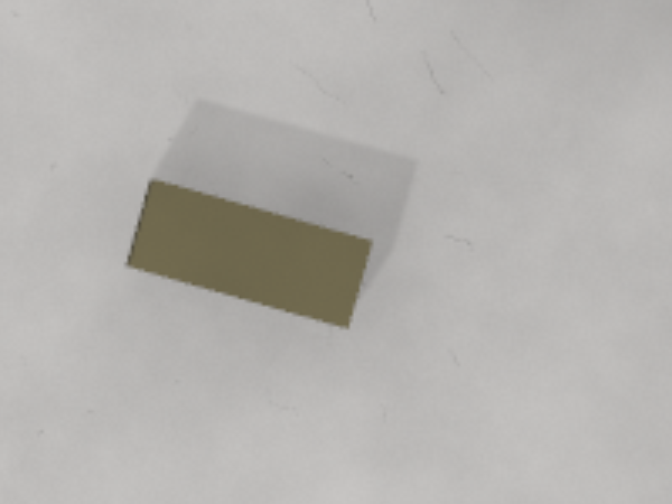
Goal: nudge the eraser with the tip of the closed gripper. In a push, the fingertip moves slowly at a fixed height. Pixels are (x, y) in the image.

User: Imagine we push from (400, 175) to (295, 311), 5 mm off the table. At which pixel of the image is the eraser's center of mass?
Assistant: (248, 253)

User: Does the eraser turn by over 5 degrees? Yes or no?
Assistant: Yes
